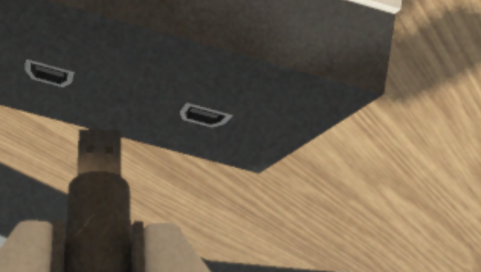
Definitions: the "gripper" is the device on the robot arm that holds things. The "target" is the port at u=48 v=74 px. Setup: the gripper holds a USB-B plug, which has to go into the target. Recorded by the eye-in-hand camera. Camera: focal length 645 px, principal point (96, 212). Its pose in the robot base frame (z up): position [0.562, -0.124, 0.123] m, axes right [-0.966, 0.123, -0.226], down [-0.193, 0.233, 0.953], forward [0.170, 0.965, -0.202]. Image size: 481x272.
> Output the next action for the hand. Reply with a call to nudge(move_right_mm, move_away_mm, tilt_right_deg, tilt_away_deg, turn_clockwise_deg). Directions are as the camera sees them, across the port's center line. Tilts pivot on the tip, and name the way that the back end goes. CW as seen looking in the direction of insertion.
nudge(-13.7, 17.7, -7, 29, 10)
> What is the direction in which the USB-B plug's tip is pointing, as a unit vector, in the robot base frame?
[0.24, 0.44, -0.86]
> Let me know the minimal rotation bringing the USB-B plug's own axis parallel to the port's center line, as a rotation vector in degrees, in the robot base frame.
[-26, 15, 0]
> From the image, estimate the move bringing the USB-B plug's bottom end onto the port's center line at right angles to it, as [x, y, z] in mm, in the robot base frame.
[17.7, 13.8, 0.0]
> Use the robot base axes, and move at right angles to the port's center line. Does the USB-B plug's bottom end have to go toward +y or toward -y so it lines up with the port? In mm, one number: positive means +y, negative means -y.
14
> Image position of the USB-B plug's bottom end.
(99, 142)
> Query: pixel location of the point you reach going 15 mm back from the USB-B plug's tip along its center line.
(98, 201)
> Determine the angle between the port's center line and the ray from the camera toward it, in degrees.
68
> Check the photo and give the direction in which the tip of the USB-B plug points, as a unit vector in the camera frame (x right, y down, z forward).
[0.01, -0.77, 0.64]
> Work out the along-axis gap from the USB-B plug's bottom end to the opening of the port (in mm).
18
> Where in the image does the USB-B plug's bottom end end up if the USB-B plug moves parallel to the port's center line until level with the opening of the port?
(120, 58)
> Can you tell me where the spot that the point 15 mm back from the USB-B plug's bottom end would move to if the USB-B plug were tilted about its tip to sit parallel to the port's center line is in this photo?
(81, 216)
